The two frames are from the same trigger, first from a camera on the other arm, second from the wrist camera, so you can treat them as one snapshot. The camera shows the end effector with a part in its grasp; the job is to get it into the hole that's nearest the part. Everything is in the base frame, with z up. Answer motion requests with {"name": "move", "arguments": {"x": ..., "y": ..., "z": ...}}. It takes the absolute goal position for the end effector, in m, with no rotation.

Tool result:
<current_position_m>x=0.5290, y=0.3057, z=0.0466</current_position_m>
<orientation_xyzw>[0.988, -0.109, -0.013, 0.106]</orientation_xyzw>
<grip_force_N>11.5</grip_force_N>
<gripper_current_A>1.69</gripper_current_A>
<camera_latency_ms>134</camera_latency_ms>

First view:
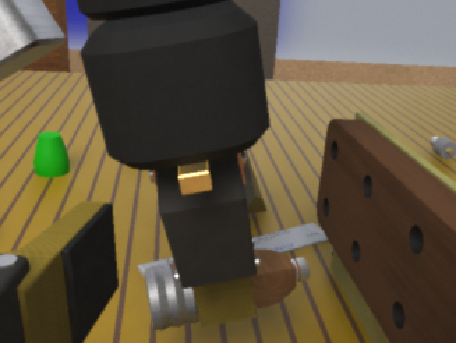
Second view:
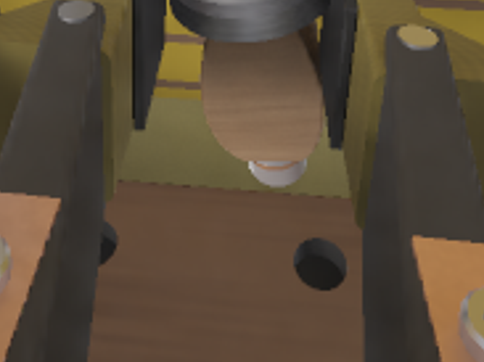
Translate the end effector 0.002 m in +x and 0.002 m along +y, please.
{"name": "move", "arguments": {"x": 0.5310, "y": 0.3077, "z": 0.0466}}
